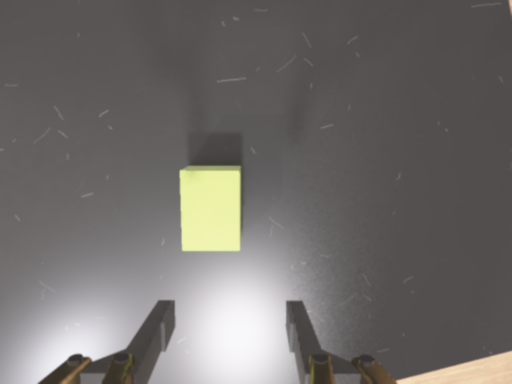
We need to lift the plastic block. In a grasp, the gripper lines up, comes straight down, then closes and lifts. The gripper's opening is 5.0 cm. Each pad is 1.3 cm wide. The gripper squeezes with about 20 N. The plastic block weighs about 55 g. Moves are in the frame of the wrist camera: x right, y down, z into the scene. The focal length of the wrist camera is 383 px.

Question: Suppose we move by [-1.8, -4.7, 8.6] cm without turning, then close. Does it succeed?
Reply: Yes.

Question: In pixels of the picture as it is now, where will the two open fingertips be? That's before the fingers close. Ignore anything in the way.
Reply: [175, 203] and [248, 204]

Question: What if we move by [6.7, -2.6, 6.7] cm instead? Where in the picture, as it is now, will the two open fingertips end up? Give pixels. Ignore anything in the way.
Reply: [305, 238] and [384, 238]

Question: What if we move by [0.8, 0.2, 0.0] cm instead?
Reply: [193, 316] and [303, 317]
